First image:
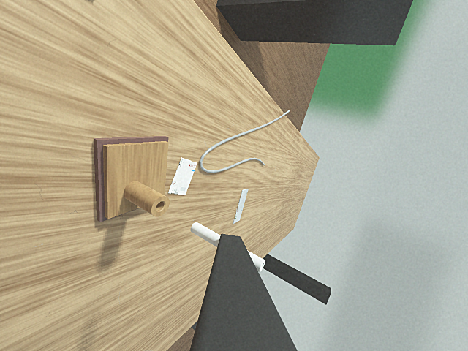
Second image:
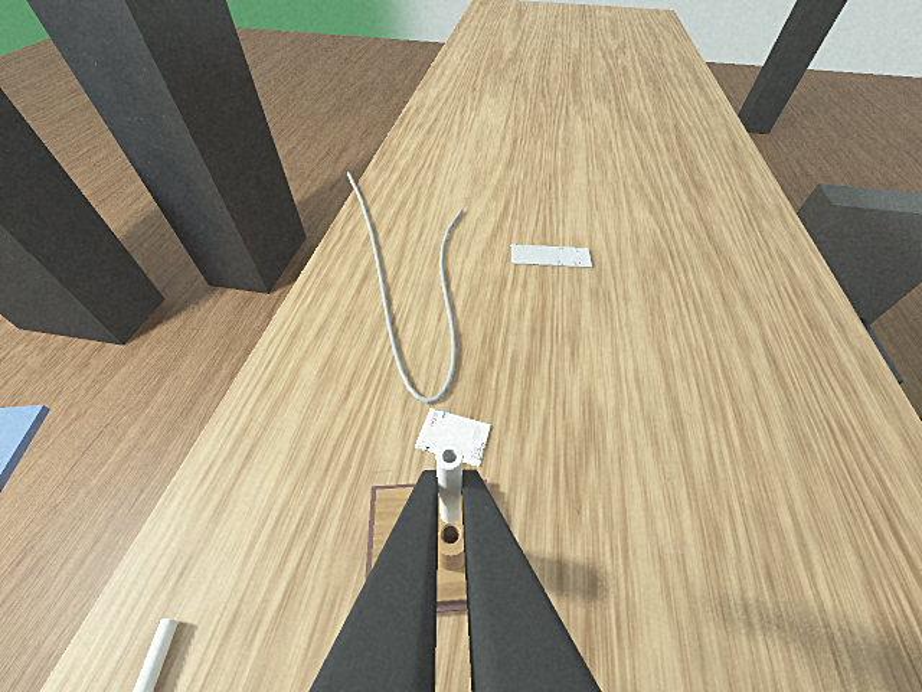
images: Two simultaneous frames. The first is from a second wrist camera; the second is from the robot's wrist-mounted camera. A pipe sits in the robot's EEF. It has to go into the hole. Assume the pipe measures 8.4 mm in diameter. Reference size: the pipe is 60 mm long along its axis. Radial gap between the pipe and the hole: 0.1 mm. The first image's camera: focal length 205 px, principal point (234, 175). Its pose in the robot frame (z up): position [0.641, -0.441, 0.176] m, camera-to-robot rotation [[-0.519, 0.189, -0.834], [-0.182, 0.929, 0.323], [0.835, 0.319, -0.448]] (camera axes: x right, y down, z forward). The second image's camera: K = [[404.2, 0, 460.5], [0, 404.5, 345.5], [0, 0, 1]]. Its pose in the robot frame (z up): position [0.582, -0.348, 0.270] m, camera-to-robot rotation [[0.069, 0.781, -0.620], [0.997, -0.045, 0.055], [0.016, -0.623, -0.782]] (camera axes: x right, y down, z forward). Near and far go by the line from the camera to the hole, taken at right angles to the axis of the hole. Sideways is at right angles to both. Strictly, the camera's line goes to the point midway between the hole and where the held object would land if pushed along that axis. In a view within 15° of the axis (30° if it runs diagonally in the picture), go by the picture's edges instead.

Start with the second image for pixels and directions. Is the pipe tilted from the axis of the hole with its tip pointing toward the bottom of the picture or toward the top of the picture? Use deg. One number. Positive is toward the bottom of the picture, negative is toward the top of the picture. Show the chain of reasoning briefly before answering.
Tip at (450, 513)
50 mm back along its center line: (449, 468)
If it were straight, that would be at (449, 468)
The difference has a component of 0.0 px toward the bottom of the picture
At about 2.95 px/mm, that's 0.0 / 2.95 = 0.0 mm
Its back end leans asin(0.0 / 50) = 0° that way
Answer: 0
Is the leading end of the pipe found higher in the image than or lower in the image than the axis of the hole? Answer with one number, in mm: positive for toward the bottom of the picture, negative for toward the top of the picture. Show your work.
Tip at (450, 513), hole at (450, 534)
Gap along the axis ≈ 40.7 mm
Pushed straight in, it lands at (450, 537)
Its miss has a component of 3.6 px toward the bottom of the picture
Scale that way ≈ 2.13 px/mm
Offset = 3.6 / 2.13 = 1.7 mm
Answer: 1.7
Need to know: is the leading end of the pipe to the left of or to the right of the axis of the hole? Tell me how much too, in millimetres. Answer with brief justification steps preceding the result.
Tip at (450, 513), hole at (450, 534)
Gap along the axis ≈ 40.7 mm
Pushed straight in, it lands at (450, 537)
Its miss has a component of 0.1 px to the right
Scale that way ≈ 1.98 px/mm
Offset = 0.1 / 1.98 = 0.1 mm
Answer: Right, 0.1 mm
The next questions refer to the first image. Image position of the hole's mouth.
(160, 206)
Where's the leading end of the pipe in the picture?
(194, 227)
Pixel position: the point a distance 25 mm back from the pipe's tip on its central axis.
(219, 241)
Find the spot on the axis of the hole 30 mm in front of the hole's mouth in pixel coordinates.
(185, 220)
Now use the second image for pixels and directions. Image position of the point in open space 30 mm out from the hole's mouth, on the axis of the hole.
(450, 516)
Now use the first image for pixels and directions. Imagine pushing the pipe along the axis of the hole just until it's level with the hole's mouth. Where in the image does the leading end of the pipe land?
(159, 207)
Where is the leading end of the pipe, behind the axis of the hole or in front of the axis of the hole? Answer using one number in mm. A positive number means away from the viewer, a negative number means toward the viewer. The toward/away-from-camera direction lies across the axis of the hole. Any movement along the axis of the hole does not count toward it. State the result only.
-1.3
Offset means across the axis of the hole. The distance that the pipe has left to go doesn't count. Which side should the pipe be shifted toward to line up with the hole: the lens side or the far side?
the far side
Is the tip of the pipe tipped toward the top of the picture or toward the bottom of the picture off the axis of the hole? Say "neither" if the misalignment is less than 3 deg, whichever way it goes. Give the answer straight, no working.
neither
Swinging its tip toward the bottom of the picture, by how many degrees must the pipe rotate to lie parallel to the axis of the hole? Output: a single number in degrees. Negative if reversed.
0
